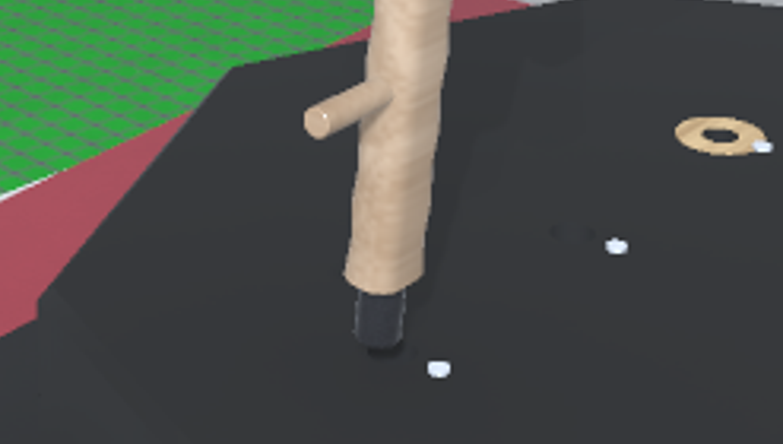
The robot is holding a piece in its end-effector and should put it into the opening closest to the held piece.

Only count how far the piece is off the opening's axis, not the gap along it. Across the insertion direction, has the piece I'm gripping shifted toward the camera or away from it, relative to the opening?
It has shifted toward the camera.

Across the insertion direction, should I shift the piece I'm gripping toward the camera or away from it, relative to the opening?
I should shift it away from the camera.

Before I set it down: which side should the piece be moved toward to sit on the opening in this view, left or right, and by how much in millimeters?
Right, 1.4 millimeters

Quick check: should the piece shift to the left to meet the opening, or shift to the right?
It should shift to the right.

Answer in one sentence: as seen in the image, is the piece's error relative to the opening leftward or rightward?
Its error is leftward.

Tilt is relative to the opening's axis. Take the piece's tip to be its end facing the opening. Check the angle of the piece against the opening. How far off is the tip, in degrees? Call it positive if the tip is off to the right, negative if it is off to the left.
-4.6°

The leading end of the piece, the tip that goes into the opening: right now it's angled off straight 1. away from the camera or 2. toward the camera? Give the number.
1
